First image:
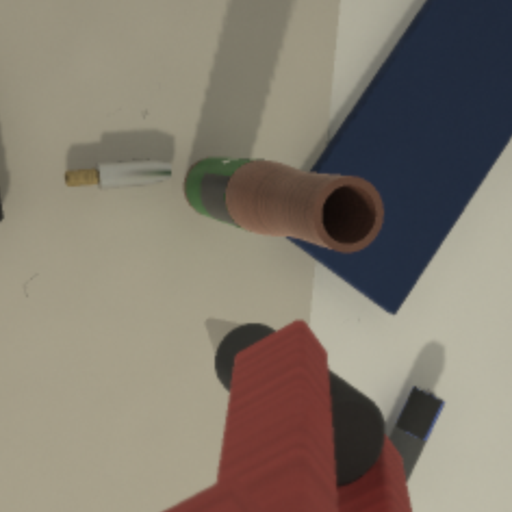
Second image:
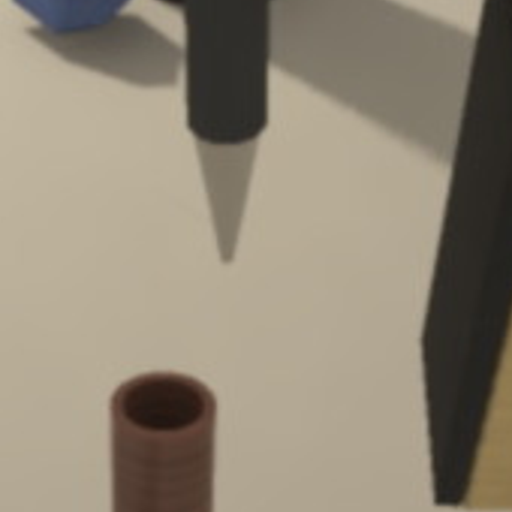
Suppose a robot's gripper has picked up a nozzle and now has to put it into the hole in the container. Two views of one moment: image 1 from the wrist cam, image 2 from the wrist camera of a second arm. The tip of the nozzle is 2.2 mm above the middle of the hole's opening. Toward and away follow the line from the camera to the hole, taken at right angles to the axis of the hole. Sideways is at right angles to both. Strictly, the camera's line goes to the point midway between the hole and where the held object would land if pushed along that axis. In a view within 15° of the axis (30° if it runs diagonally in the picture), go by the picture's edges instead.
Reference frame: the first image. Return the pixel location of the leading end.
[210, 323]

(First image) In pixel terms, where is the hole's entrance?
[349, 214]

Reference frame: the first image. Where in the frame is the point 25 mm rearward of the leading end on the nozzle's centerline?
[247, 356]

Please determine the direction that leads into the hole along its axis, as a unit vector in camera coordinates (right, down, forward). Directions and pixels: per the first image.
[-0.34, -0.13, 0.93]

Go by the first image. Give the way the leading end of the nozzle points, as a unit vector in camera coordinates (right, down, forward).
[-0.36, -0.16, 0.92]

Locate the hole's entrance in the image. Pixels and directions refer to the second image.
[163, 404]

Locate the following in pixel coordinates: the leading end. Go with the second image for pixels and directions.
[227, 259]

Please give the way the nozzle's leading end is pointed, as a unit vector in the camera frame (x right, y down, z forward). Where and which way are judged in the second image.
[0.01, 0.76, 0.65]

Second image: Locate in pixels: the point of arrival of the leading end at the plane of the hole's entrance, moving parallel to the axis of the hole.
[226, 270]

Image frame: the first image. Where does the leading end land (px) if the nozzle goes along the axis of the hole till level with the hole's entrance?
[207, 320]

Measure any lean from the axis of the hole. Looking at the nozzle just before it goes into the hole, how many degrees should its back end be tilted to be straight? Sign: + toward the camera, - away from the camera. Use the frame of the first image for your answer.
+2°

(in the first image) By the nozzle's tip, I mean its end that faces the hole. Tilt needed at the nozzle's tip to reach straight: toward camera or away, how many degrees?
Away, 2°

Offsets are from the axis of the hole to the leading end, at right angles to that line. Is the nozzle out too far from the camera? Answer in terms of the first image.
No

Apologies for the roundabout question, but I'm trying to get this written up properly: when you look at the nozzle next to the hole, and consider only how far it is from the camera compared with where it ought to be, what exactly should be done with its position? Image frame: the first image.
Move it farther from the camera

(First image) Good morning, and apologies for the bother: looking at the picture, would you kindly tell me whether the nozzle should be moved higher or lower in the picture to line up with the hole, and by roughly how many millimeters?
Higher, by 33.2 mm

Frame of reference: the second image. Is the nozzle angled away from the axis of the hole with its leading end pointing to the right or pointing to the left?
Right

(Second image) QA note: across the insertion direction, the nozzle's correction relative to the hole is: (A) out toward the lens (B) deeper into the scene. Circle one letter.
A

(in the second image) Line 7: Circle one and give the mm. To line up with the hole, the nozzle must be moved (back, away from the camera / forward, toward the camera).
Forward, toward the camera, 37.5 mm
